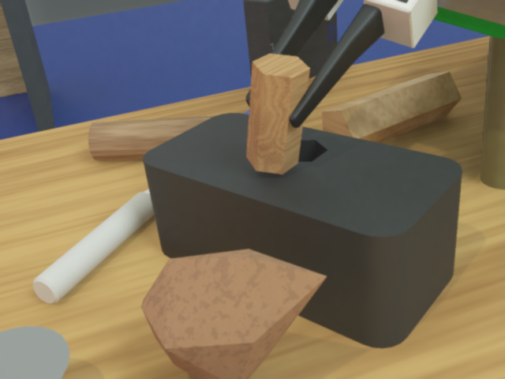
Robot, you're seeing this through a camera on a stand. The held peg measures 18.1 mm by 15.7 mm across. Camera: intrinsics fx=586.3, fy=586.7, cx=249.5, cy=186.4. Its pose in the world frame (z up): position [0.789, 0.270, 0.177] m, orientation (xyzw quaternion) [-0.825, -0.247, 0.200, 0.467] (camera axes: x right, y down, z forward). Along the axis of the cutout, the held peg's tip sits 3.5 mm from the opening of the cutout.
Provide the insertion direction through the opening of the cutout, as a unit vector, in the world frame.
[0.00, 0.00, -1.00]

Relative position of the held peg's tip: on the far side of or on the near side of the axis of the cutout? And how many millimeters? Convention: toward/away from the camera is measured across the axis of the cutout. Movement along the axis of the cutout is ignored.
13 mm to the near side

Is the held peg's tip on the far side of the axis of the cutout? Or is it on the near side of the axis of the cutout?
near side

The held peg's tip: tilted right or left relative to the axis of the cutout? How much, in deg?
9 degrees left

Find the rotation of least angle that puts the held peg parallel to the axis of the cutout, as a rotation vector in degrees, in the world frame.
[0, -12, 0]

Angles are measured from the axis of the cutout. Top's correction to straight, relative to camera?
7° away from the camera.

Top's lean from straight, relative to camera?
7° toward the camera.
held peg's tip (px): (272, 159)
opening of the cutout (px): (299, 150)
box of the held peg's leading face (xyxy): [247, 146, 296, 173]
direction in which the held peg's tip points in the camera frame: [-0.06, 0.81, 0.59]
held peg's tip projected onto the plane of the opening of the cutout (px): (272, 168)
